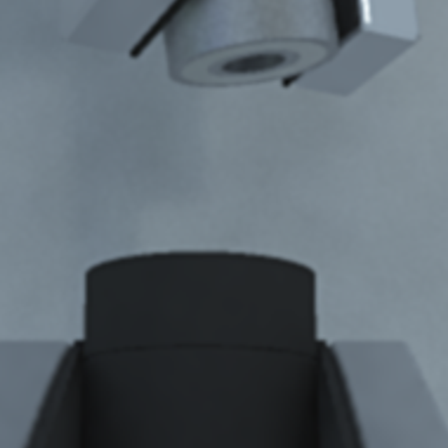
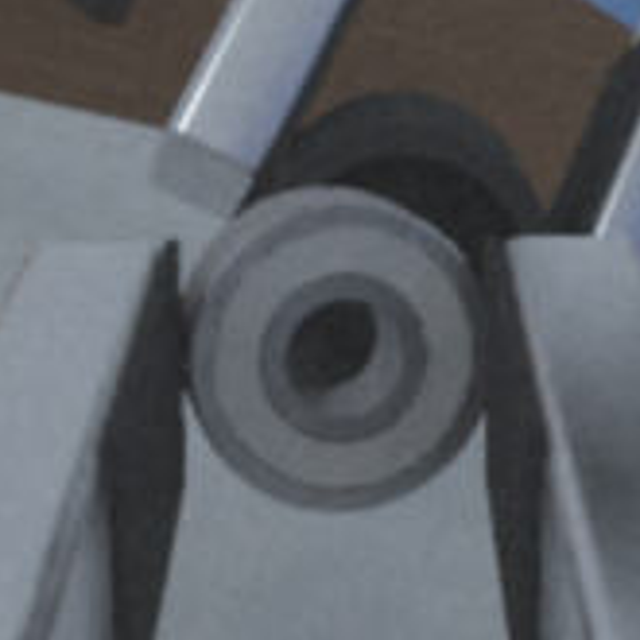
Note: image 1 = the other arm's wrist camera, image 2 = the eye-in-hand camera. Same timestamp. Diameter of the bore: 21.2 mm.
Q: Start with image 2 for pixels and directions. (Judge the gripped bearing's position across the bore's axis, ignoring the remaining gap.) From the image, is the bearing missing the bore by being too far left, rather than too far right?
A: Yes
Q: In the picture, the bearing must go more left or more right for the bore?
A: More right
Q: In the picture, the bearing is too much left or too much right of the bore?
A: Too much left
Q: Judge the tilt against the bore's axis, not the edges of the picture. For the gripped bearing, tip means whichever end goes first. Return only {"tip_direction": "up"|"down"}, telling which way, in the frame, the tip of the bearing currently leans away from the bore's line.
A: {"tip_direction": "down"}
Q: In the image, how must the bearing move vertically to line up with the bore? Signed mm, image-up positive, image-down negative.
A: -1.7 mm
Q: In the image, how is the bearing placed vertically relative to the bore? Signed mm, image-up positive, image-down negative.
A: +1.7 mm
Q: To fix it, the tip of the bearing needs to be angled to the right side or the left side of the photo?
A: It needs to be angled to the right side.
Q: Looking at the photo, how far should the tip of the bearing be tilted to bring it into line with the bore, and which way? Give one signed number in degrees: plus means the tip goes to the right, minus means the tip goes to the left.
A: 10°
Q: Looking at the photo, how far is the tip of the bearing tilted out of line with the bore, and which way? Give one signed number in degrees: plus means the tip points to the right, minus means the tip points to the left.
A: -10°
